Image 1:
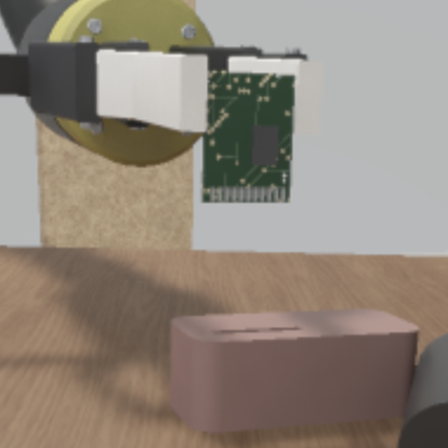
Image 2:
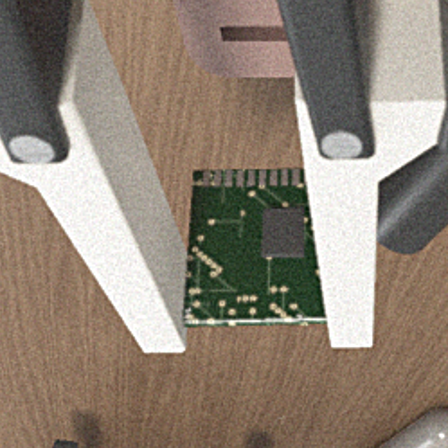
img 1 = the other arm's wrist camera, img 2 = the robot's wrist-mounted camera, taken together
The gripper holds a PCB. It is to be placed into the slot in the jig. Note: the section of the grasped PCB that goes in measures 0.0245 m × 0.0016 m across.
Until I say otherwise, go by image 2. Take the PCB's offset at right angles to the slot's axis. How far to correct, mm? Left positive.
-4 mm
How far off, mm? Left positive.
4 mm
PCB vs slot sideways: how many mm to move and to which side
4 mm, right
